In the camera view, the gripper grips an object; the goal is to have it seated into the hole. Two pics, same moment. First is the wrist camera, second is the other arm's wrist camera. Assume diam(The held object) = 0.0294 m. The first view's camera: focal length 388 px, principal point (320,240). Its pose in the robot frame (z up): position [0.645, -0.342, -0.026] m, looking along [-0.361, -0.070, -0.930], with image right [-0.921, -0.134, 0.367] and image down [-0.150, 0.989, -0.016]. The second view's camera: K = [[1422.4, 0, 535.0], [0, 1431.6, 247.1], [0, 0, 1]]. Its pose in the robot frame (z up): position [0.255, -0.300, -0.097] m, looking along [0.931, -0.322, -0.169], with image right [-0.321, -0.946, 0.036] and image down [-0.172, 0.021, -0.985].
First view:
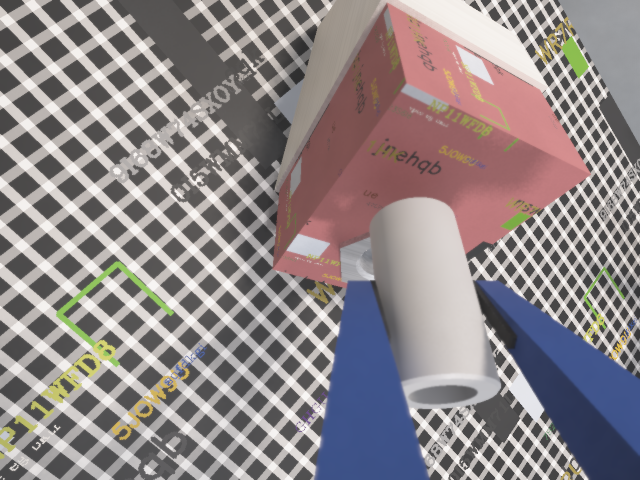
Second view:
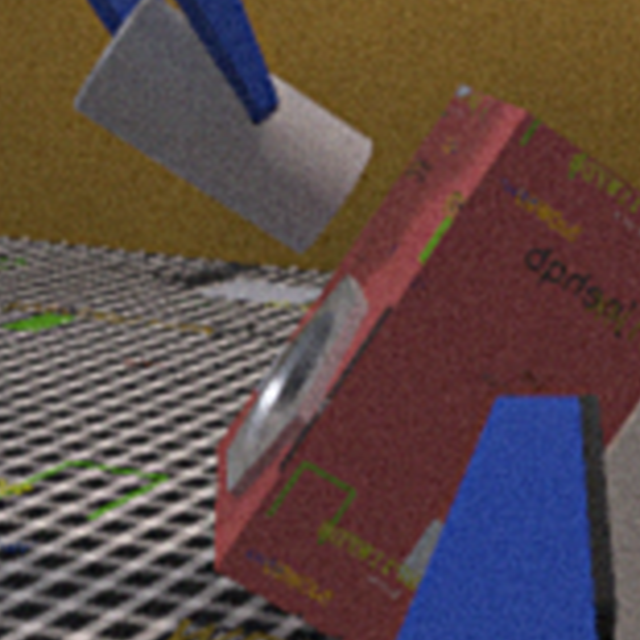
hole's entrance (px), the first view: (393,264)
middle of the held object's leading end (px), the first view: (411,226)
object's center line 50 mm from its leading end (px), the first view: (437,368)
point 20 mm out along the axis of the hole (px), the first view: (398,303)
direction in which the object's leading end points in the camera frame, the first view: [0.00, -0.80, 0.60]
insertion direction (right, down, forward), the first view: [0.00, -0.80, 0.60]
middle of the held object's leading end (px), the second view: (334,197)
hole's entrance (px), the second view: (289,378)
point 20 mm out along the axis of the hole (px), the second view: (209,329)
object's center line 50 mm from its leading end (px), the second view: (139,68)
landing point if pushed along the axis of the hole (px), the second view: (376,224)
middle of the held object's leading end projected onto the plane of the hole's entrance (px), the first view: (407,202)

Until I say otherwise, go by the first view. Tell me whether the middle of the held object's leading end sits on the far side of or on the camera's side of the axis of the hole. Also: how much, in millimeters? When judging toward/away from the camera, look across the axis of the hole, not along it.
camera's side, 39.6 mm

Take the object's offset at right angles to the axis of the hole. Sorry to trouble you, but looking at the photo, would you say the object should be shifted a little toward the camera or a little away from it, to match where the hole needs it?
away
